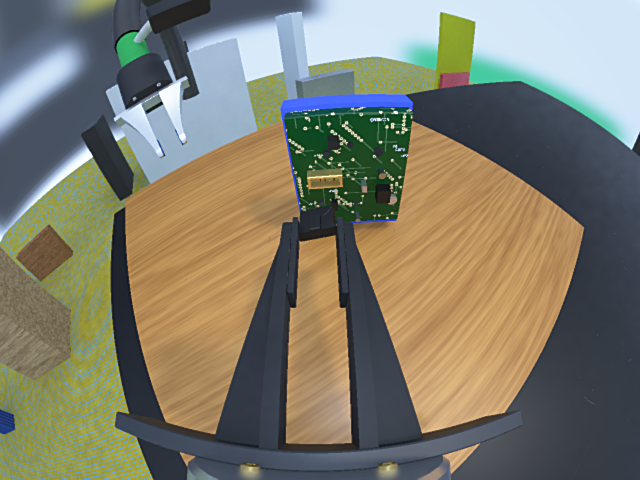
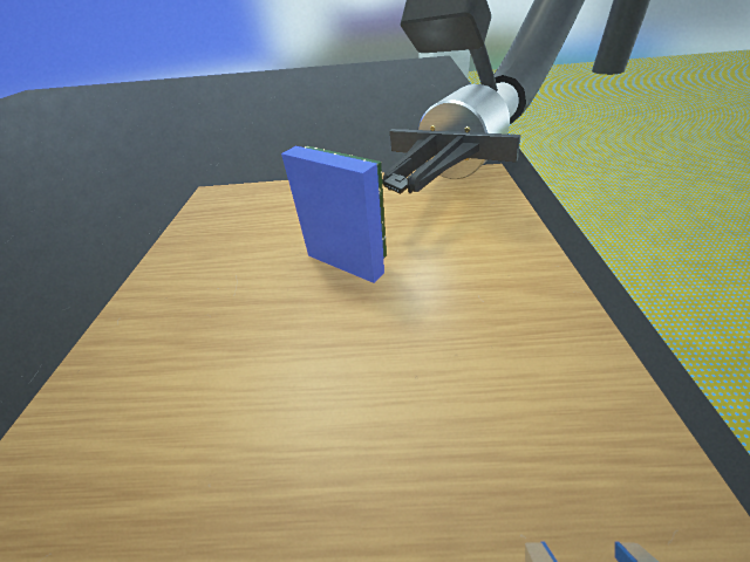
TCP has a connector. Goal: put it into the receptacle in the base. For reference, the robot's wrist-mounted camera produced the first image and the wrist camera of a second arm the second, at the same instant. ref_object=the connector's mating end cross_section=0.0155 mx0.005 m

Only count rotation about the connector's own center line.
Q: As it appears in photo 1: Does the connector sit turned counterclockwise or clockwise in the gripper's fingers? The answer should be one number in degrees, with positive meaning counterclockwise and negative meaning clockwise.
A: 16

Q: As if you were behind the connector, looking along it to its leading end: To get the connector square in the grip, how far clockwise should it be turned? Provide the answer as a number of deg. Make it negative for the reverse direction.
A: 16

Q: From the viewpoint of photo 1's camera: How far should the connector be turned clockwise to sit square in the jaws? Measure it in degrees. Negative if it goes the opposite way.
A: 16

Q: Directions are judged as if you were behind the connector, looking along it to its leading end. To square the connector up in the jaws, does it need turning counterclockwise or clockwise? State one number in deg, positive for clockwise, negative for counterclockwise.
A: 16
